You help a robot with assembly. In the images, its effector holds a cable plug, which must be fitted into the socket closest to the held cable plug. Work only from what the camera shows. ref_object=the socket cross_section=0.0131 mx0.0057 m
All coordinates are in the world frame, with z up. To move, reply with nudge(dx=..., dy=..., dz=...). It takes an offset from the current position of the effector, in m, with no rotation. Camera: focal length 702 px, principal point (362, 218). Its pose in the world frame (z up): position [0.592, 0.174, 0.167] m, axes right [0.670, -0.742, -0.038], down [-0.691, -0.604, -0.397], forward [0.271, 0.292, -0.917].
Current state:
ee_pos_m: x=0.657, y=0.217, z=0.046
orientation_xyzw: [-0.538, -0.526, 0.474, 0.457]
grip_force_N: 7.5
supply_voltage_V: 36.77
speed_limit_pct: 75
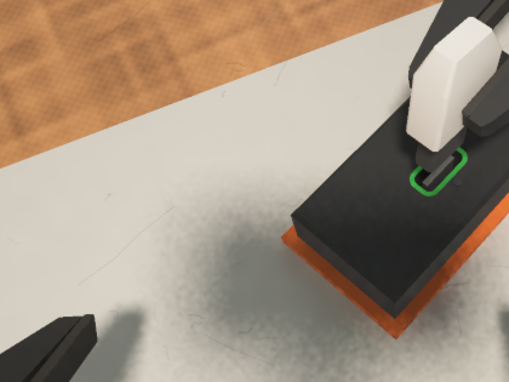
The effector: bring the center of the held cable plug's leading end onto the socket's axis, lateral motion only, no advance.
nudge(dx=0.001, dy=0.000, dz=0.000)
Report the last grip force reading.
7.5 N
